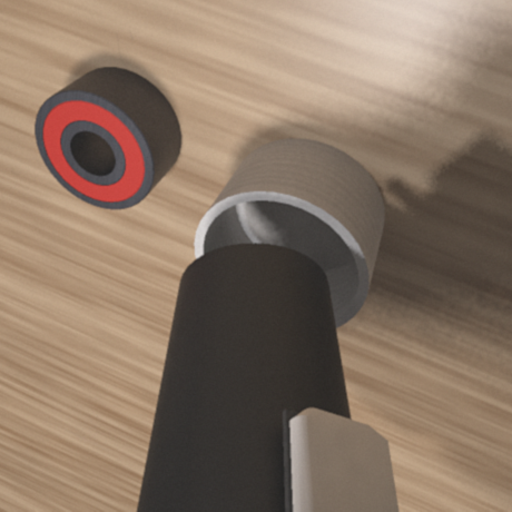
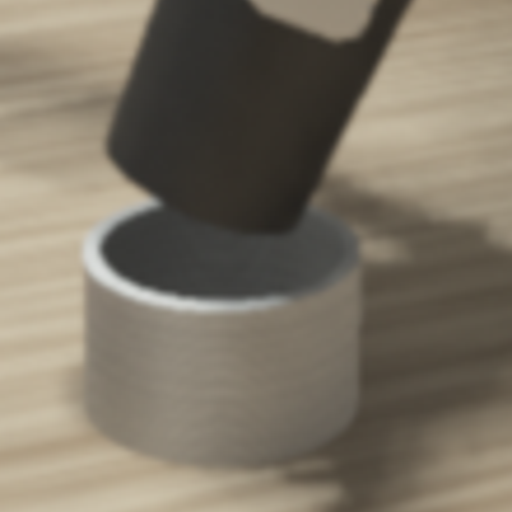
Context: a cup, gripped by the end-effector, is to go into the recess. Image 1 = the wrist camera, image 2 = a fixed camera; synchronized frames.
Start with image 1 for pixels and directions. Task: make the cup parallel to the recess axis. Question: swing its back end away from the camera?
no

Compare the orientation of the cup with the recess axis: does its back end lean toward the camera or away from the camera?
away

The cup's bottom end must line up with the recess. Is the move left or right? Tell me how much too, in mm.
right, 2.7 mm

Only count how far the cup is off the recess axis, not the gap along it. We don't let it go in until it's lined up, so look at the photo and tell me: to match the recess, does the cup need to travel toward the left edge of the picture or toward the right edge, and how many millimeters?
Toward the right edge, 2.7 mm

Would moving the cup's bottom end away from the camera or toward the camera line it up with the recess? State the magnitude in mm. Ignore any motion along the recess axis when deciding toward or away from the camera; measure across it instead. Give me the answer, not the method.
away, 1.5 mm

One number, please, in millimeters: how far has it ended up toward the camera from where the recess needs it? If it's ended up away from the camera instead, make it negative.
+1.5 mm

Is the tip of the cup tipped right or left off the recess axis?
left

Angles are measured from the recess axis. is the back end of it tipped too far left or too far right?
right
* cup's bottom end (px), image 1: (254, 290)
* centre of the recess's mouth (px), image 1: (277, 268)
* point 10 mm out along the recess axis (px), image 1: (264, 297)
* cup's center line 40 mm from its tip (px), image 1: (252, 490)
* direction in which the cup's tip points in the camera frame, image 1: [0.00, -0.71, 0.71]
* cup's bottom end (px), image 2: (203, 179)
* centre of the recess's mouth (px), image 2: (222, 247)
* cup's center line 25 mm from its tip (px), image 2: (266, 33)
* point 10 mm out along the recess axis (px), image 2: (223, 186)
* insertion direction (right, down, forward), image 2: [-0.04, 0.95, 0.30]
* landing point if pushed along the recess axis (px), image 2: (202, 245)
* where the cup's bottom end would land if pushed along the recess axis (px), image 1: (269, 259)
